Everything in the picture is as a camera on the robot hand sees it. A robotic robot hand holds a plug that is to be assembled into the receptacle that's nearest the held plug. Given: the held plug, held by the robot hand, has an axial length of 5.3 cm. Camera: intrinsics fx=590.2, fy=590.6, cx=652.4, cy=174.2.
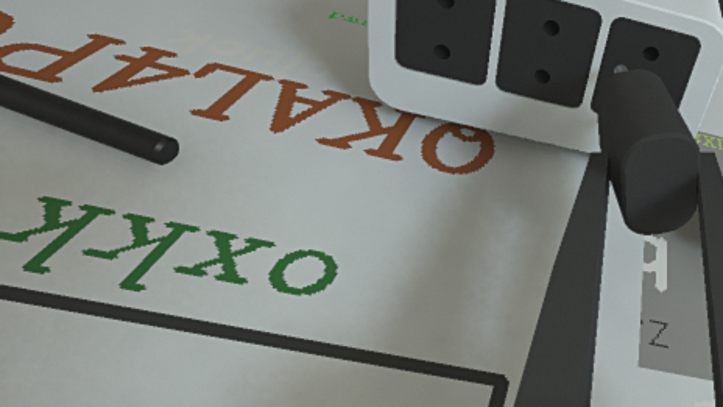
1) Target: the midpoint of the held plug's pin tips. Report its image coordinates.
[621, 94]

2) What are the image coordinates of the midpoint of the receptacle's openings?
[643, 77]

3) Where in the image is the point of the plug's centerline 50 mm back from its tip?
[658, 181]

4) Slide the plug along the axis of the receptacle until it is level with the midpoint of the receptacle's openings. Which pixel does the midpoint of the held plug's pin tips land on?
[622, 82]

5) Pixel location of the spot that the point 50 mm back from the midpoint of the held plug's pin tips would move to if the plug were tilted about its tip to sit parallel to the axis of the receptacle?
[613, 185]

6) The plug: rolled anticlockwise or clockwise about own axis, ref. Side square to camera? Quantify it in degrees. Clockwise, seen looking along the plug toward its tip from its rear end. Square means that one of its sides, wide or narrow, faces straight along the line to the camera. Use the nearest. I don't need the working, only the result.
Clockwise, 18°

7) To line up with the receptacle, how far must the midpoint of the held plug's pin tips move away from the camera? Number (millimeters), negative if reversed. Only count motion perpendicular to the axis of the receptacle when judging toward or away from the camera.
-2.6

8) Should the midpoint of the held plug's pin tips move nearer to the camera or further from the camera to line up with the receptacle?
Nearer

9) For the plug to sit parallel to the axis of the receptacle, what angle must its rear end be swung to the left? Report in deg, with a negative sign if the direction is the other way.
15

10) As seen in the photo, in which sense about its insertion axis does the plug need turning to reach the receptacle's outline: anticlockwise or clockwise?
clockwise

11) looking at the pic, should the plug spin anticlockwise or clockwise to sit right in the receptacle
clockwise

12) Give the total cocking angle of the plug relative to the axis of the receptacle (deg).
15°
